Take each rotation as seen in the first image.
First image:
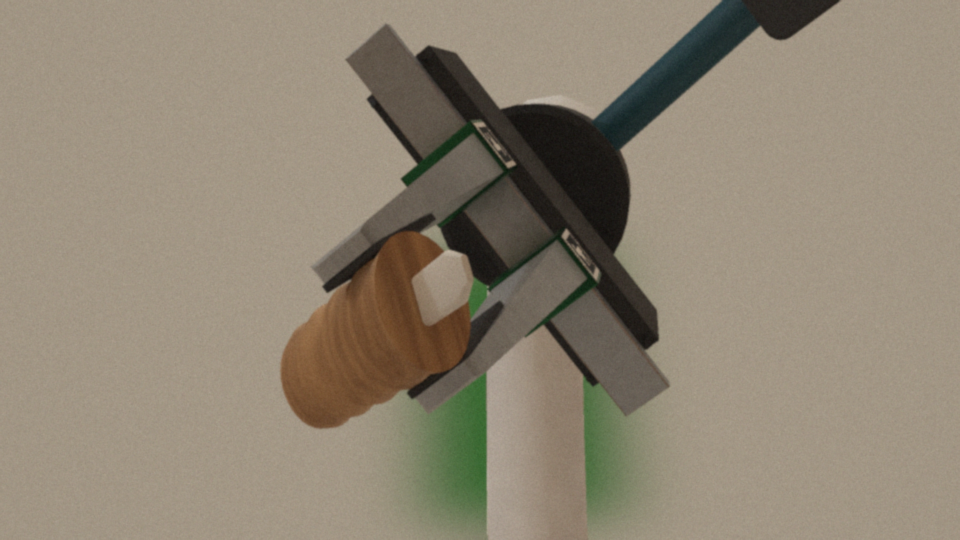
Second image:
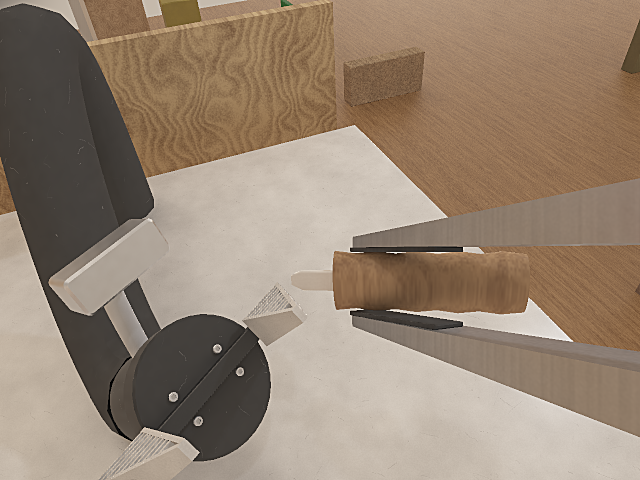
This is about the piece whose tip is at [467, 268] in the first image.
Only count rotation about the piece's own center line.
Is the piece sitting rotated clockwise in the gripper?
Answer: Yes

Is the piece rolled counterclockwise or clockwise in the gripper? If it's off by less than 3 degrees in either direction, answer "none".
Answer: Clockwise
